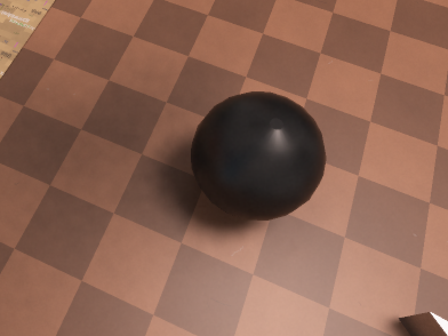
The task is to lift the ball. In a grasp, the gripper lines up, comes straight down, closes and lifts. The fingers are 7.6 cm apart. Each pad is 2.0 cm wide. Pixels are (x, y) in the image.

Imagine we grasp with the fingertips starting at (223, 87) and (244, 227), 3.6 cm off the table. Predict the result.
It's held firmly, and lifts cleanly.
